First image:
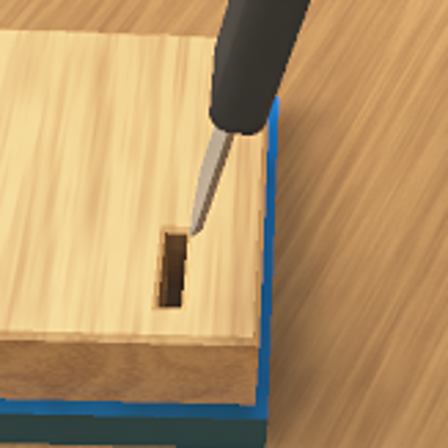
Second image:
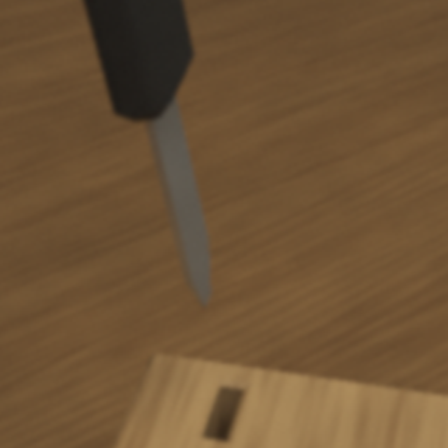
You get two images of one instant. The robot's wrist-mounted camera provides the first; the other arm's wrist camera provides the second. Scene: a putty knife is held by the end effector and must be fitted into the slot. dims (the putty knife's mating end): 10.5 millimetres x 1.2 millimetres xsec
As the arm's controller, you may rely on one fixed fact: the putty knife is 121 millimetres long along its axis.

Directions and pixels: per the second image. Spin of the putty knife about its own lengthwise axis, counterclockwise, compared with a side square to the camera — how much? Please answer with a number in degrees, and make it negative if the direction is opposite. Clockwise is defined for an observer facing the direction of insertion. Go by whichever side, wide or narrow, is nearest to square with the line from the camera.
-21

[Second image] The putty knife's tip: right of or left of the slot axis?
left

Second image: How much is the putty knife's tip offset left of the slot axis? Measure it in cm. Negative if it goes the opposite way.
0.3

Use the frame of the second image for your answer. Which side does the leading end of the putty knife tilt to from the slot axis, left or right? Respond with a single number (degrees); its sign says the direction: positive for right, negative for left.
11

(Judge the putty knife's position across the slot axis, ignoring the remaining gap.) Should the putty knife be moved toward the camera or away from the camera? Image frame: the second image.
toward the camera

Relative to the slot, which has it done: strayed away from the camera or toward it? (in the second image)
away

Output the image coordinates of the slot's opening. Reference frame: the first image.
(173, 267)

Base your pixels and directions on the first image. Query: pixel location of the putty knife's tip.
(192, 226)

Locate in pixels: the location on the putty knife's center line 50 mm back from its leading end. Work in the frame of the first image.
(256, 33)

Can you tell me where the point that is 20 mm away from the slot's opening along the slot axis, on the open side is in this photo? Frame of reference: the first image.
(171, 211)

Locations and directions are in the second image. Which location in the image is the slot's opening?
(223, 409)

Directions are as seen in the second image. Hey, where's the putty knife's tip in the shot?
(206, 300)

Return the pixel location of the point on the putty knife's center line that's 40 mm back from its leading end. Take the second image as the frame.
(151, 71)

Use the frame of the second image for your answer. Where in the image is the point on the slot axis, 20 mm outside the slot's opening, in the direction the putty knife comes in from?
(225, 314)

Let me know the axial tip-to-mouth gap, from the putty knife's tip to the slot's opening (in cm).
2.0 cm

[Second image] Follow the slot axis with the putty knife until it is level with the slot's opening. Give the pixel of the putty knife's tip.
(205, 395)

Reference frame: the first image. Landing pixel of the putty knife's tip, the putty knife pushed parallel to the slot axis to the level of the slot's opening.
(192, 283)

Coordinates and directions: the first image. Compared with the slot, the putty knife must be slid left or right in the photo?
Left

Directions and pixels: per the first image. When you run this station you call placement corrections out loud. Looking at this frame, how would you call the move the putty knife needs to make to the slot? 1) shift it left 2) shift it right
1

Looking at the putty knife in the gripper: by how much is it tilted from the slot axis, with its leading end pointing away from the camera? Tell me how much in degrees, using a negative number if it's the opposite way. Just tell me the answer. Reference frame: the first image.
-3

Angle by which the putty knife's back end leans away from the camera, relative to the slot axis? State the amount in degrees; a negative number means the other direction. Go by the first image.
3
